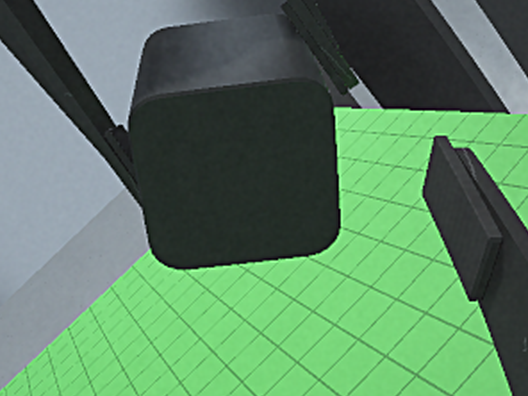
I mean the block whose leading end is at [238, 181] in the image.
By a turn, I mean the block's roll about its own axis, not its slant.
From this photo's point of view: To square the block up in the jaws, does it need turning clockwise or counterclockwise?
counterclockwise
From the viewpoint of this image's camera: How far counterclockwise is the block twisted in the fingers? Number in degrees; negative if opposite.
-29.5
